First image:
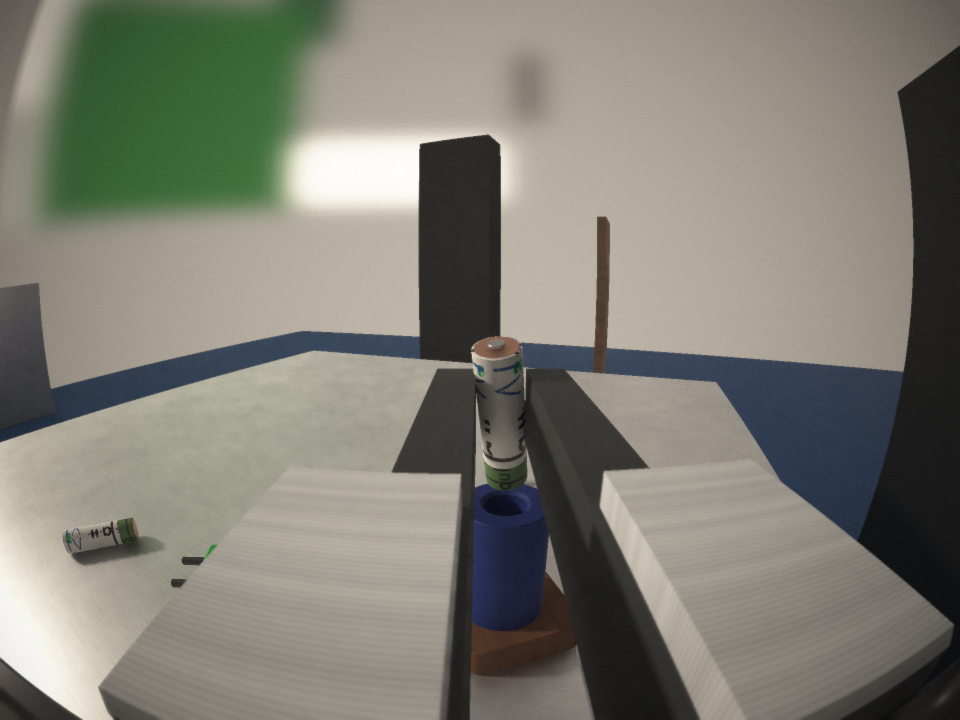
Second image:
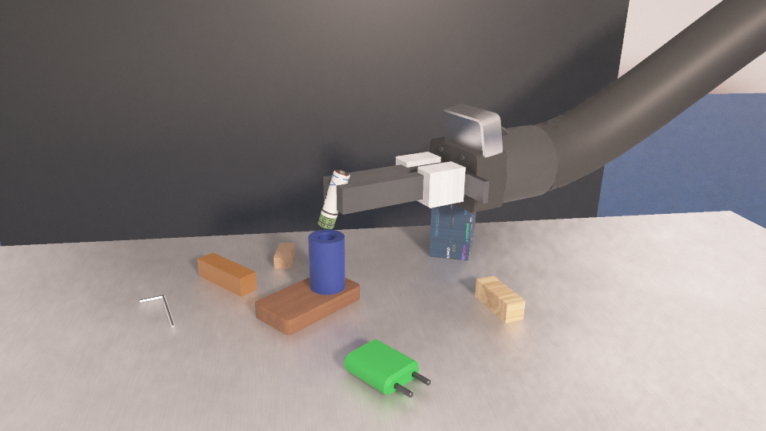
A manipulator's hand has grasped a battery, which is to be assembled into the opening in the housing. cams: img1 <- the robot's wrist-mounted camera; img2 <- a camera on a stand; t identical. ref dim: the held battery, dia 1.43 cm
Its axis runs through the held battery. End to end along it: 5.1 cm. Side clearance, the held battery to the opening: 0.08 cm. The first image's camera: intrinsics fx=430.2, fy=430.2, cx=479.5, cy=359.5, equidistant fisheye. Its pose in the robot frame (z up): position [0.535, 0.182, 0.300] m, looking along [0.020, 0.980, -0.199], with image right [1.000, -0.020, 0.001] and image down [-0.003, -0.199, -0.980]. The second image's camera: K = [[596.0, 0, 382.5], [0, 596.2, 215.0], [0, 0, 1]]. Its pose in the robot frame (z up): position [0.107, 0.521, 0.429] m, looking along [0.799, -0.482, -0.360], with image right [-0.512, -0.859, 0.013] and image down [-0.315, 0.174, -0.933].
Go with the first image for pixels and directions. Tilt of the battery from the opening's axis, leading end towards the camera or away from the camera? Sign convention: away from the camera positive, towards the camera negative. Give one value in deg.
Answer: 17
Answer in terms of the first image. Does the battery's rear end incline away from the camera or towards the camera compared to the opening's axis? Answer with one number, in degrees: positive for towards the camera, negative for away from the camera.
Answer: 17
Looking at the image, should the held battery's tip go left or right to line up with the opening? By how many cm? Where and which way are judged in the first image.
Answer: Left, 0.01 cm
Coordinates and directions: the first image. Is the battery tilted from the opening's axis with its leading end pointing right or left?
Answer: Right
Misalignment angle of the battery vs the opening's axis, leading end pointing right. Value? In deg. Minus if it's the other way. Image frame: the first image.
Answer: 4
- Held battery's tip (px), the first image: [506, 476]
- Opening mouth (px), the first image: [505, 502]
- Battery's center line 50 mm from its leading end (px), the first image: [496, 346]
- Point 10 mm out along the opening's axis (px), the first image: [506, 477]
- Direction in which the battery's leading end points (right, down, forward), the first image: [0.09, 0.88, 0.48]
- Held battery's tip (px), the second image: [325, 225]
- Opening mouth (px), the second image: [326, 236]
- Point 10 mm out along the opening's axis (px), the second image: [326, 225]
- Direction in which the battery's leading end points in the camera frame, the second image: [-0.31, 0.91, 0.28]
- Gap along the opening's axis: 1.00 cm
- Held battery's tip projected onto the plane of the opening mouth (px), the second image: [325, 236]
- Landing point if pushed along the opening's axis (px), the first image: [505, 501]
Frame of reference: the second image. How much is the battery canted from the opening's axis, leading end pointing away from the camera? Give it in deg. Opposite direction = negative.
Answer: -2
